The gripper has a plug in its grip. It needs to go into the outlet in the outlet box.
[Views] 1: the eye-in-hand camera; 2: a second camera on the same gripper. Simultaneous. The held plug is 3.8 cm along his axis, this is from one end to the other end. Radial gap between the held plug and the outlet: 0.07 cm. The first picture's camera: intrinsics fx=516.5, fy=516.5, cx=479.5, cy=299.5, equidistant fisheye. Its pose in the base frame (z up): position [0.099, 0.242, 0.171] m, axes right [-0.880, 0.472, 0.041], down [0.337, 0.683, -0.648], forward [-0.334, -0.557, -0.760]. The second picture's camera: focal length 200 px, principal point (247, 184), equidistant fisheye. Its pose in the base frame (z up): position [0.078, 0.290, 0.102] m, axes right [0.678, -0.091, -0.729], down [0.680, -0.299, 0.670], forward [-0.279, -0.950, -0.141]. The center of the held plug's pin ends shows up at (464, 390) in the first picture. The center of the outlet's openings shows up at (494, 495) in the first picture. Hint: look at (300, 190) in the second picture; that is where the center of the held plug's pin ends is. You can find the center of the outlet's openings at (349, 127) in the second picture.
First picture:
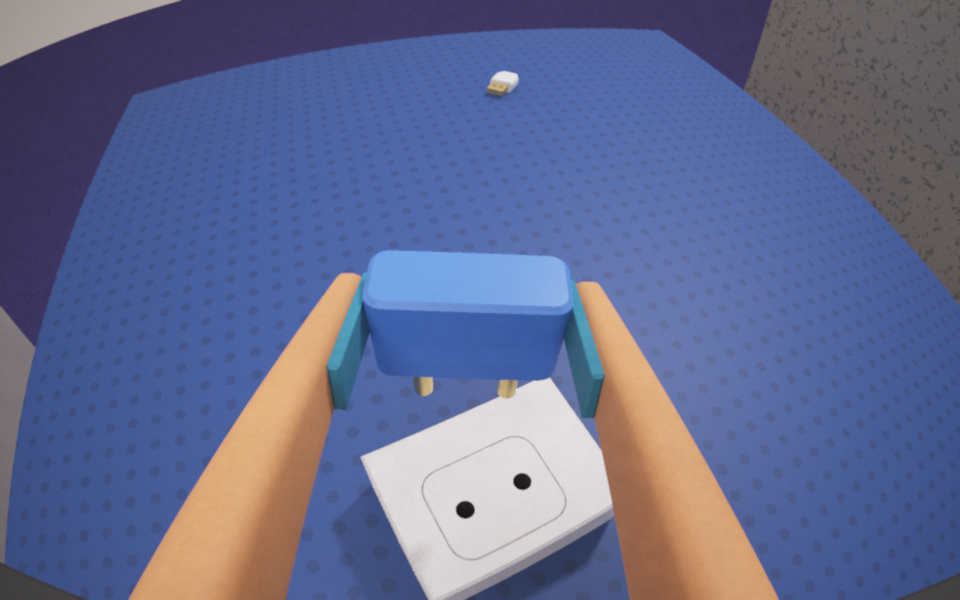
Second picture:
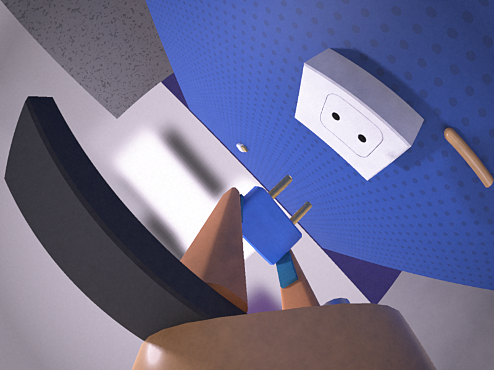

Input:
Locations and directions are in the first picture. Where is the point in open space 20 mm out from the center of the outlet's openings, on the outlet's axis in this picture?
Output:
(499, 471)
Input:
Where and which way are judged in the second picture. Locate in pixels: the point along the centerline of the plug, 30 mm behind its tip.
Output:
(259, 231)
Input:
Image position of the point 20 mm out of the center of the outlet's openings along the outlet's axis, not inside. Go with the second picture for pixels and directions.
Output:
(329, 148)
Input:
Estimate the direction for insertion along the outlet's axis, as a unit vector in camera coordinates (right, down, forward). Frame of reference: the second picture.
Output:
[0.73, -0.67, 0.14]
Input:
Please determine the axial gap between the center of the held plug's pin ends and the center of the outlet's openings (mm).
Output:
43 mm
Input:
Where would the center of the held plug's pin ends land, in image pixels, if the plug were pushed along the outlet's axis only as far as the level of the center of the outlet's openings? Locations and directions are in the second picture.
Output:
(345, 142)
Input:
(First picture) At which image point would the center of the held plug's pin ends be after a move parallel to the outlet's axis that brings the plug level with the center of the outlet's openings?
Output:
(462, 461)
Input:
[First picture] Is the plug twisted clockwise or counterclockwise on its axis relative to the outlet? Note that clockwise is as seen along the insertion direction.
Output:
clockwise
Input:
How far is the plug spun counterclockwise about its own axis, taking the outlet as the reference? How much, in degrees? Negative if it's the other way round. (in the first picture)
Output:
-28.9
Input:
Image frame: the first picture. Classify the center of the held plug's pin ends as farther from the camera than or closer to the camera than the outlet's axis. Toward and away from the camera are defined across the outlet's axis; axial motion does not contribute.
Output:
farther
